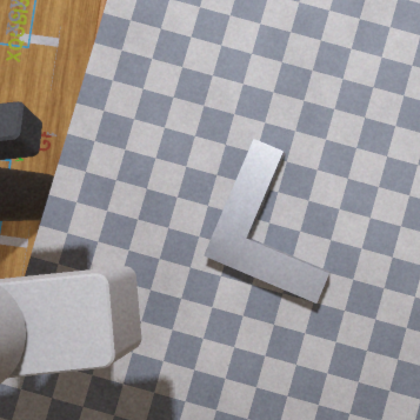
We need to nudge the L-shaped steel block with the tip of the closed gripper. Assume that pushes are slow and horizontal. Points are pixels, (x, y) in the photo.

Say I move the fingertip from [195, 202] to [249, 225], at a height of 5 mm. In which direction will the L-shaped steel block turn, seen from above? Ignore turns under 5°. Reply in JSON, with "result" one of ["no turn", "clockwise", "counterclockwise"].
{"result": "no turn"}
